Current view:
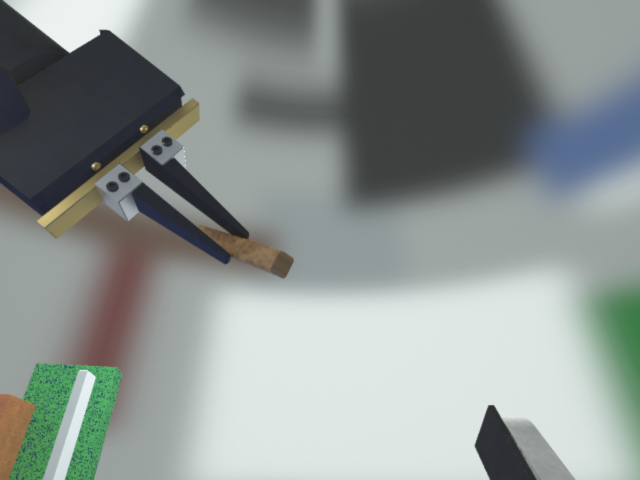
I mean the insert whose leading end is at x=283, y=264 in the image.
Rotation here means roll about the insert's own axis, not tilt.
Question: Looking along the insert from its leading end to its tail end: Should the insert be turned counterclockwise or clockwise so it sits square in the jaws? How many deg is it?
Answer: clockwise, 18°
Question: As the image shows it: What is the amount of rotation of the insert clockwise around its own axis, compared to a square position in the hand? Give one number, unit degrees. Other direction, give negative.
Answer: -18
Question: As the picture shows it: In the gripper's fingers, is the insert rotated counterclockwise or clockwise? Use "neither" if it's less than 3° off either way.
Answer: counterclockwise
